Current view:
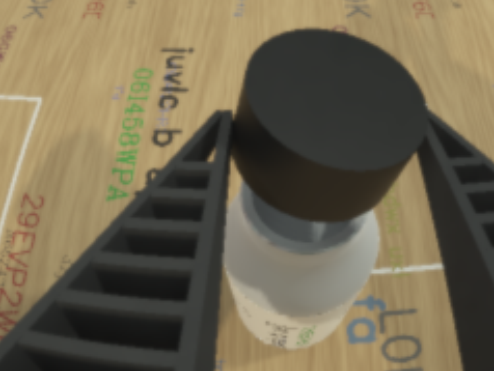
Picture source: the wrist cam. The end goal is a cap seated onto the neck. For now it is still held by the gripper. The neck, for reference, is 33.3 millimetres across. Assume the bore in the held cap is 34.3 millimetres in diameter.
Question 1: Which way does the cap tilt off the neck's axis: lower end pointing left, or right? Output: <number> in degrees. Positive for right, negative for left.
-11
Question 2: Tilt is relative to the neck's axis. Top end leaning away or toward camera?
away
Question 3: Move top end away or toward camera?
toward
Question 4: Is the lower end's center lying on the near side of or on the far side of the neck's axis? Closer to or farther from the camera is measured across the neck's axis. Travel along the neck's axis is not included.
Far side
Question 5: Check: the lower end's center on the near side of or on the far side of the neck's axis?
Far side
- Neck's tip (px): (306, 191)
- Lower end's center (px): (314, 149)
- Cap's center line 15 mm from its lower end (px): (333, 106)
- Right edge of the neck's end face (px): (369, 198)
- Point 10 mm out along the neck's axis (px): (308, 172)
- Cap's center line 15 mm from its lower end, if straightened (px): (319, 111)
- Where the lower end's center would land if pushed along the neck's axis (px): (310, 179)
